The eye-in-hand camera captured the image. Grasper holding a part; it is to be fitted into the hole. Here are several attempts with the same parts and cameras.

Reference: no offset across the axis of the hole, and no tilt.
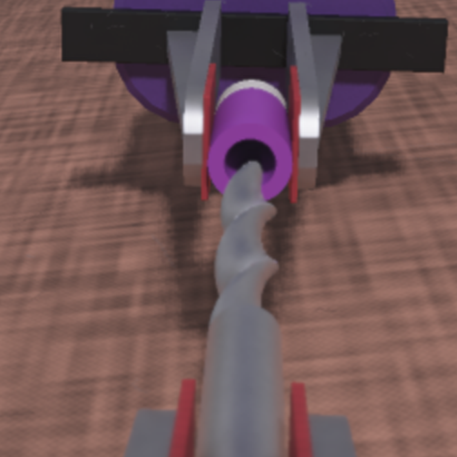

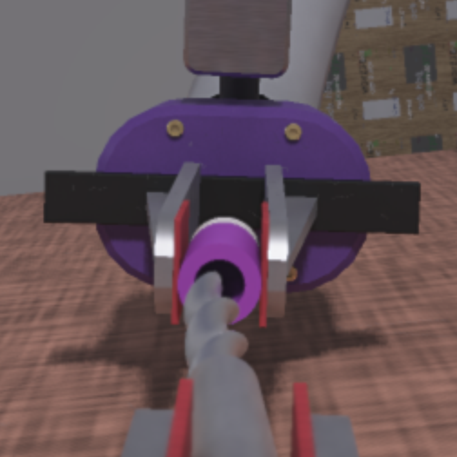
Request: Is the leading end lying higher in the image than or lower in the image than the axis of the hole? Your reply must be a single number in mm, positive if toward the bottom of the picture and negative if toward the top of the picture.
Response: -0.2
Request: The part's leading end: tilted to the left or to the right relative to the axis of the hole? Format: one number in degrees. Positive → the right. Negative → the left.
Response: -4.0
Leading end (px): (209, 296)
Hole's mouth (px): (219, 284)
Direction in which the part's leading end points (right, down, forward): [-0.06, -0.07, 1.00]
